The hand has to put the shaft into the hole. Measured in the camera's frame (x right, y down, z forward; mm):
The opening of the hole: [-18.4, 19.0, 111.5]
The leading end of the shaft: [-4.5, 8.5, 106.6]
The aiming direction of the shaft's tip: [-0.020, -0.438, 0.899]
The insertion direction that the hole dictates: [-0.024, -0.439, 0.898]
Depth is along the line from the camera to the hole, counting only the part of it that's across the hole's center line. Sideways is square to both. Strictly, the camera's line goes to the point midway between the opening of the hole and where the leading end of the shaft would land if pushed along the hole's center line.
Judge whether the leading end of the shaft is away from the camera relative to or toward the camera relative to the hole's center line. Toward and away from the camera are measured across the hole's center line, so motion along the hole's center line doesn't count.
Toward
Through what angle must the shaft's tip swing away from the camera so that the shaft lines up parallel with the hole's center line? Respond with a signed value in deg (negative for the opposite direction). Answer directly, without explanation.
0
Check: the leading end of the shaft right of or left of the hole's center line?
Right
